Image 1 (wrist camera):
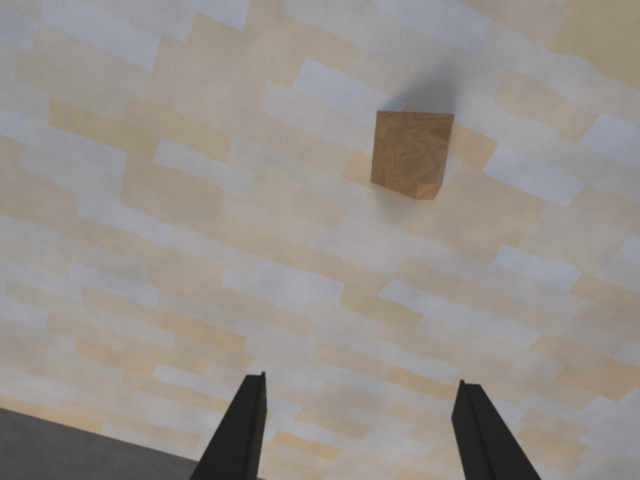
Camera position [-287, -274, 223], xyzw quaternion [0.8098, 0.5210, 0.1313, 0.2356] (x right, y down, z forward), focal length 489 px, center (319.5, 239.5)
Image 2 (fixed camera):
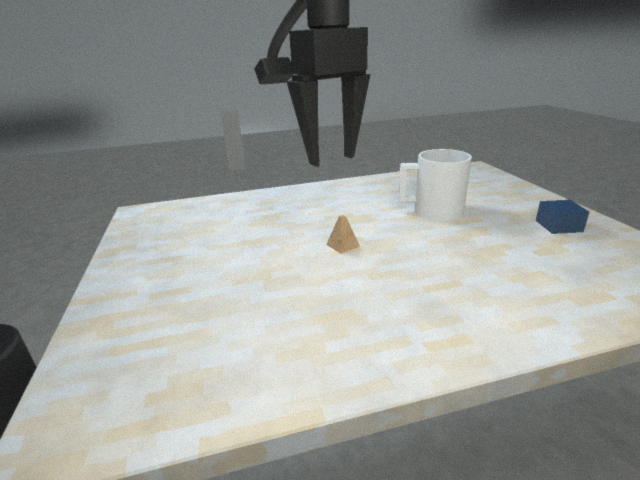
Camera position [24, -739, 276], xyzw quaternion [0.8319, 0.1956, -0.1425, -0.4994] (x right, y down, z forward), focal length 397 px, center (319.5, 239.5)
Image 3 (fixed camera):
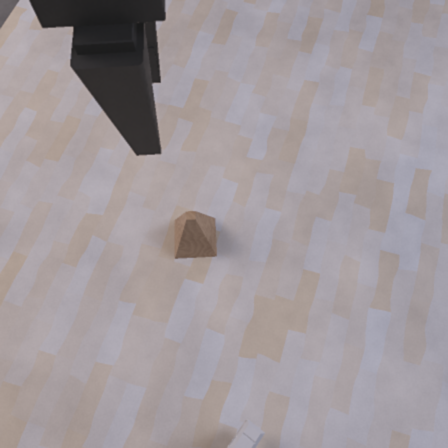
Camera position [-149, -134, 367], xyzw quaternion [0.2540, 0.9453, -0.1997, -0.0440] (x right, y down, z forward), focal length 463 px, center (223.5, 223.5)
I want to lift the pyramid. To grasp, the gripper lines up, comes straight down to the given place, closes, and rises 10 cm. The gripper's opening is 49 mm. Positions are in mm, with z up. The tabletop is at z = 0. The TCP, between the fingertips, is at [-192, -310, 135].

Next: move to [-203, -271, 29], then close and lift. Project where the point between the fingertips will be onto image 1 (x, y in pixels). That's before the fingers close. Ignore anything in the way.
[428, 151]

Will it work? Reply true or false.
true
